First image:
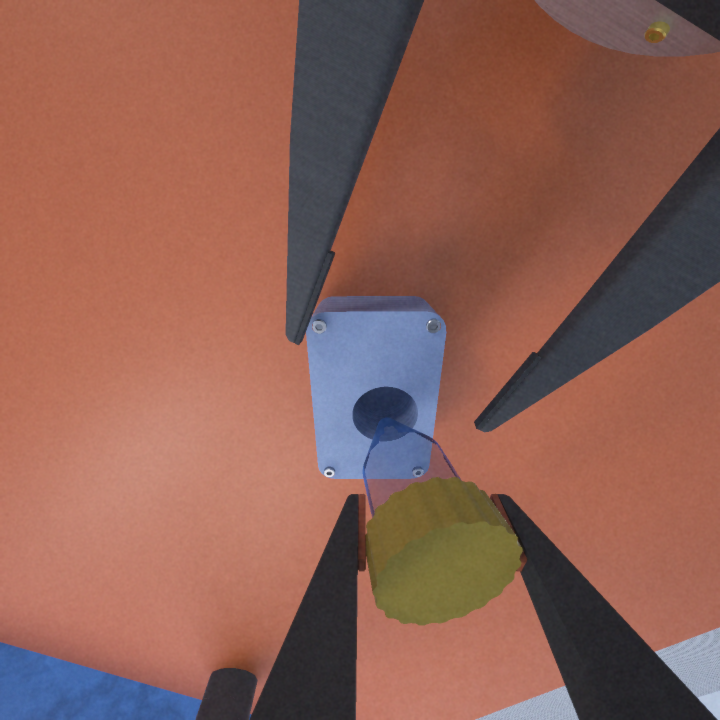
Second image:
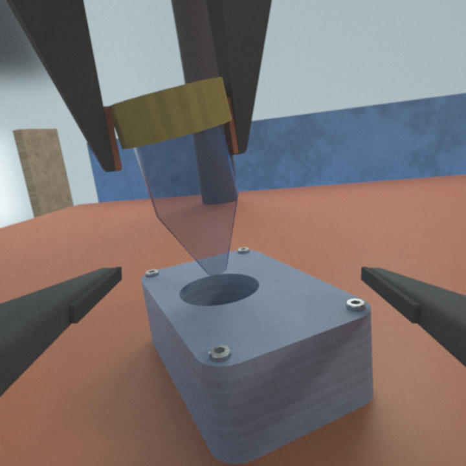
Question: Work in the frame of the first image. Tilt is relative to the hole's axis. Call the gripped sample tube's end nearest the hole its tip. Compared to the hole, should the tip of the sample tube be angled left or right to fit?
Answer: Right.

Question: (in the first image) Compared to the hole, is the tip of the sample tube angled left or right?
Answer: Left.
